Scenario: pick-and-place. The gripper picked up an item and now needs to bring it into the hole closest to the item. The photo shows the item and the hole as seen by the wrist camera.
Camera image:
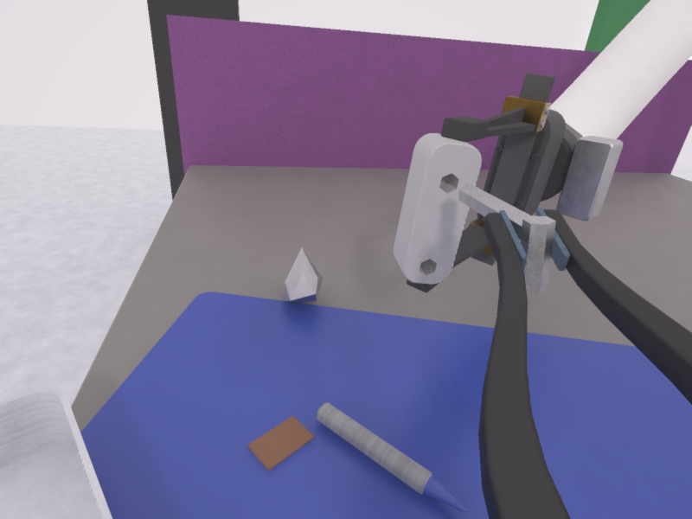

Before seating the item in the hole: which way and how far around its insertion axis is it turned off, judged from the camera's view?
counterclockwise 12°
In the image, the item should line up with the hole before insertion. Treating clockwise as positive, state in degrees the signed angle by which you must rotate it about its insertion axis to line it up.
+12°
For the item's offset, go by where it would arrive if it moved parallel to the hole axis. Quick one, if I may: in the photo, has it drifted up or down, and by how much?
Up, 1.7 mm
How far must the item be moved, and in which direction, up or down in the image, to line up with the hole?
1.7 mm down
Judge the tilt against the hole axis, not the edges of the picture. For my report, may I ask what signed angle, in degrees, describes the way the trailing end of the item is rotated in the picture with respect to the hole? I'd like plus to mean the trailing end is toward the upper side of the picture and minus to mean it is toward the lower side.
+5°
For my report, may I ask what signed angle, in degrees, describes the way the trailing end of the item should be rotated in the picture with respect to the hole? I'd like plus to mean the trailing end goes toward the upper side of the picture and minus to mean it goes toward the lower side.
-5°
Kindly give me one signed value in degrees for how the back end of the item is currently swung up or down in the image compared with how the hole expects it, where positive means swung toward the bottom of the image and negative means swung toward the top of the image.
-5°
